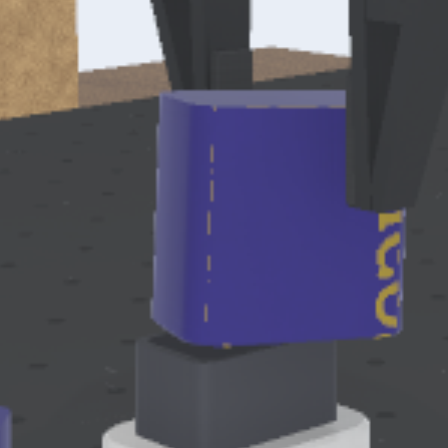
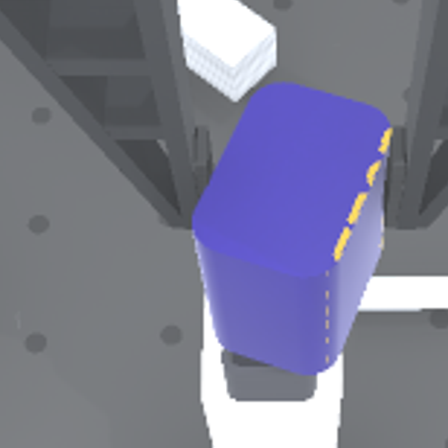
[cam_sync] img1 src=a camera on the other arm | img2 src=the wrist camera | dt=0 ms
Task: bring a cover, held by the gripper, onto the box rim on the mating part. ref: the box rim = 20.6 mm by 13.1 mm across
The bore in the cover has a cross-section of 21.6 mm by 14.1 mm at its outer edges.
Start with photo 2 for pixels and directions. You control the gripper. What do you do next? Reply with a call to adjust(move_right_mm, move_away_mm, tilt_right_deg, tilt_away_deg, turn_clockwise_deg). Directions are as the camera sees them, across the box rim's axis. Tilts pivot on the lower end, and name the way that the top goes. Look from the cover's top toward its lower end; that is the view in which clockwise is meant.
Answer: adjust(-4.0, -2.1, 1, -4, -21)

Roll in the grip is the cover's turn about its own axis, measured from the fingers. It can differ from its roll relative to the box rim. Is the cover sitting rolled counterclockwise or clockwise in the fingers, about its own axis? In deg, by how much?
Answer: 21 degrees clockwise

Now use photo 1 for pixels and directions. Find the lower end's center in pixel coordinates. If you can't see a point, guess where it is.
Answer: [276, 325]

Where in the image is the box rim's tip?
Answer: [237, 334]

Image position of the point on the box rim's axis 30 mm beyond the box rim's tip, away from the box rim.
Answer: [237, 68]

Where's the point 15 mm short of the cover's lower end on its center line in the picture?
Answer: [281, 190]

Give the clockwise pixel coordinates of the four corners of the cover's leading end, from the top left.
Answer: [142, 315], [350, 304], [414, 336], [192, 349]

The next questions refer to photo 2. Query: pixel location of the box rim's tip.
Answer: [270, 305]

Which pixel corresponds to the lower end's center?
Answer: [298, 286]

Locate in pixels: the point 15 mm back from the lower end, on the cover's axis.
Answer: [295, 225]

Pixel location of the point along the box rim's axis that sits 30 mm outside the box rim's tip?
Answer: [263, 188]

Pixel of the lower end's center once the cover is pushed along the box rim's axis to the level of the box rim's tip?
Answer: [298, 291]

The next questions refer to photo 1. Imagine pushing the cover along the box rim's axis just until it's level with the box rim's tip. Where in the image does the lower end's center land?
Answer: [276, 337]

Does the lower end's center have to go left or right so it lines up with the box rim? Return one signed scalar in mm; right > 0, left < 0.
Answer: -4.3

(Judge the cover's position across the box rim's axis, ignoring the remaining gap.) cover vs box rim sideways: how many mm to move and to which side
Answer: 4.3 mm, left
